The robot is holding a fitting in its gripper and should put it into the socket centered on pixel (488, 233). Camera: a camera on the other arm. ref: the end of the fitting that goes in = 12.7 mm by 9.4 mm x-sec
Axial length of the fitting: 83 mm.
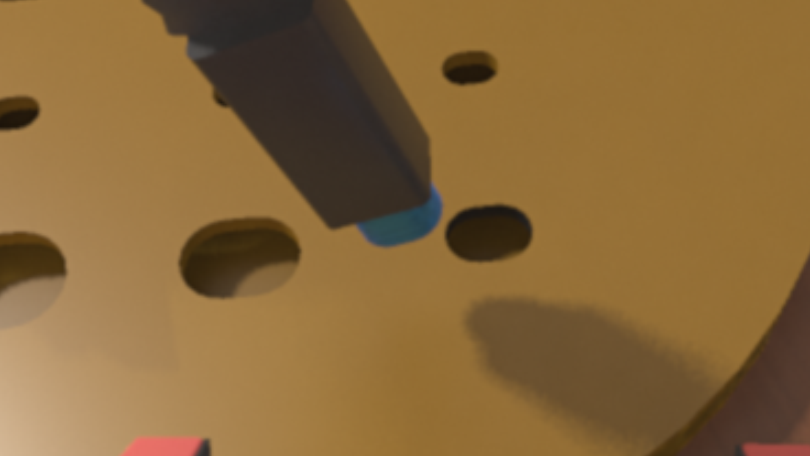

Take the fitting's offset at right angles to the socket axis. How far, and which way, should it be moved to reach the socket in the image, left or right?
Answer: 13 mm right
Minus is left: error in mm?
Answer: -13 mm
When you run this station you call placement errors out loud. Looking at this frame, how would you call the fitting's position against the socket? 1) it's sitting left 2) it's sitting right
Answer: 1
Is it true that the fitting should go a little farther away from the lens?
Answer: Yes
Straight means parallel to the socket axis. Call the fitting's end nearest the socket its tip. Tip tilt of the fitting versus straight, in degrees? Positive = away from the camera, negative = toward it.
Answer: -2°
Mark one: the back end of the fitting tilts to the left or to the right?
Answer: left
